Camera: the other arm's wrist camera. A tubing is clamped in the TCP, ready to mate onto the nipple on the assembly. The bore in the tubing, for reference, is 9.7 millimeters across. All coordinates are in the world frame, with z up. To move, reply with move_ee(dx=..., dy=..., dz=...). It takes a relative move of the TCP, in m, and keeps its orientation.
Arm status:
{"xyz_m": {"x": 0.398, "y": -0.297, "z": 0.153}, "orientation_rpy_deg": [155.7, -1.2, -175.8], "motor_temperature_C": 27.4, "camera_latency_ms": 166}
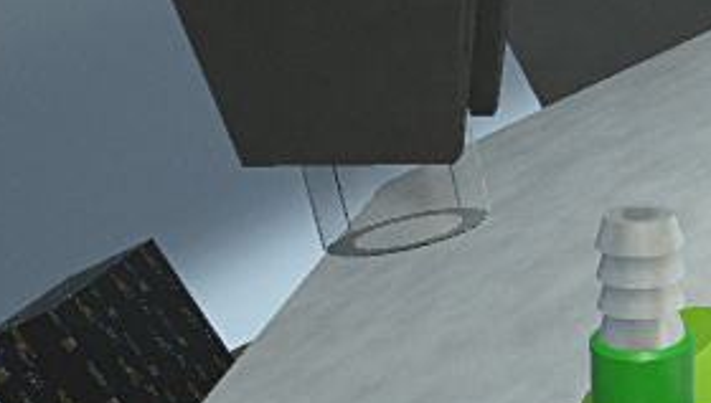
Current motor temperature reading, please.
27.4 C

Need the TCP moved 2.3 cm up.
move_ee(dx=0.000, dy=0.000, dz=0.023)
